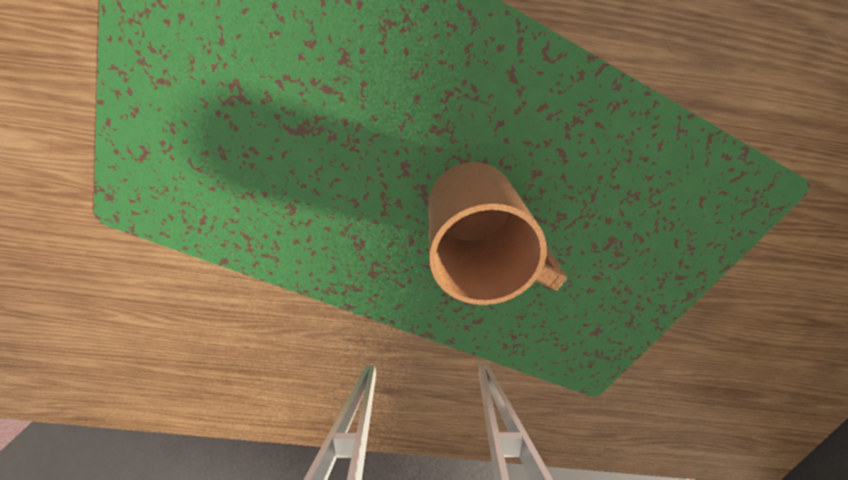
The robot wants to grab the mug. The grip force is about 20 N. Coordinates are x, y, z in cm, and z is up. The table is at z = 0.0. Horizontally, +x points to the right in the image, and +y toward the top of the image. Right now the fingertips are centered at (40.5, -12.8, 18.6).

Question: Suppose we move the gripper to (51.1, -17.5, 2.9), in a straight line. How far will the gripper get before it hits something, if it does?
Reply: About 13.5 cm
